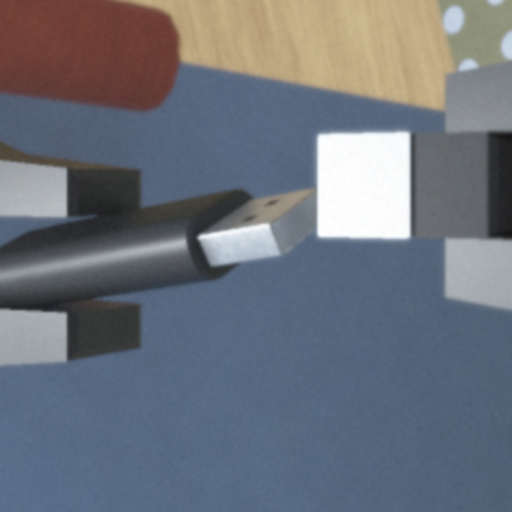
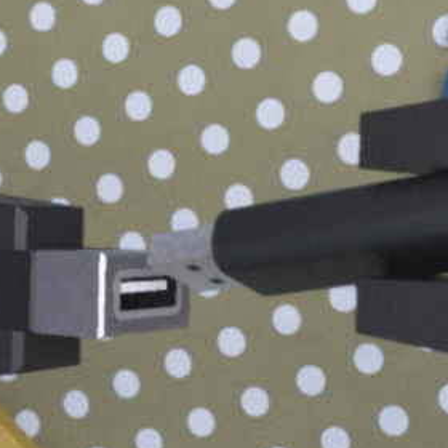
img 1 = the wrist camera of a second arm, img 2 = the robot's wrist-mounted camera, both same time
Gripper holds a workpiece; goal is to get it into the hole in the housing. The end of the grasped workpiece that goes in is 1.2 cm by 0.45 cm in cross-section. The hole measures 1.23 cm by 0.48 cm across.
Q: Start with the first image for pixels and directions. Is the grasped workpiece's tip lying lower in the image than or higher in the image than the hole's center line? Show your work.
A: Tip at [301, 220], hole at [362, 185]
Gap along the axis ≈ 7.4 mm
Pushed straight in, it lands at [349, 221]
Its miss has a component of 36.0 px down in the image
Scale that way ≈ 7.91 px/mm
Offset = 36.0 / 7.91 = 4.6 mm
Final answer: Lower
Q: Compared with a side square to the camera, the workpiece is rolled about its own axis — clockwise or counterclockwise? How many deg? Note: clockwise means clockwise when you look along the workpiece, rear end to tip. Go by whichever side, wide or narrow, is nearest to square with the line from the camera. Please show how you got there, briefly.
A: Across its tip, its midline runs from [295, 204] to [307, 236]
Square to the camera, that would run from [298, 203] to [304, 237]
So it's rolled about 18° clockwise
Final answer: Clockwise, 18°
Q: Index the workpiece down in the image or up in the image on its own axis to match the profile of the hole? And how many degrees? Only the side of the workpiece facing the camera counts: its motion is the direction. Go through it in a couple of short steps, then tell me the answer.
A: Across its tip, its midline runs from [295, 204] to [307, 236]
Matched to the hole, that would run from [299, 203] to [303, 237]
So it's rolled about 22° down in the image
Final answer: Up, 22°
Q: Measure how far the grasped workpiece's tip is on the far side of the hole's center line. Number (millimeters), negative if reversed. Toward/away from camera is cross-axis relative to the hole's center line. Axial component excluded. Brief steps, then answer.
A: The first image: tip at [301, 220], hole at [362, 185]
The second image: tip at [176, 264], hole at [149, 292]
Let g be the gap along the axis, d the offset away from the first image's camera, and s the offset downward in the first image
s ≈ 4.6 mm
In the first image it looks 7.7 mm out along the axis: 0.83 g - 0.56 d + 0.01 s = 7.7
In the second image it looks 3.4 mm out along the axis: 0.75 g + 0.65 d - 0.07 s = 3.4
Solving: g = 7.4 mm, d = -2.8 mm
Final answer: -2.8
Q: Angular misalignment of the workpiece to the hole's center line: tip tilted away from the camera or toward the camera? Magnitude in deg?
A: 0°
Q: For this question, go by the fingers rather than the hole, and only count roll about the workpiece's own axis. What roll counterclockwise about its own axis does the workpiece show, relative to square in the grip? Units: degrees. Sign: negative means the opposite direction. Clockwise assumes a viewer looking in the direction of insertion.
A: -22
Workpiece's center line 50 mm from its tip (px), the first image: [37, 266]
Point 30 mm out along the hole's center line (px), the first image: [184, 185]
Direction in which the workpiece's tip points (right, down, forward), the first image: [0.87, -0.15, -0.46]
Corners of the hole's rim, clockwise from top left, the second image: [120, 277], [176, 274], [176, 306], [119, 311]
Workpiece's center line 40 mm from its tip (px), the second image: [427, 226]
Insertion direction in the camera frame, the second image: [-0.88, -0.01, 0.47]
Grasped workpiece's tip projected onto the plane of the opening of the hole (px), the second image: [136, 262]
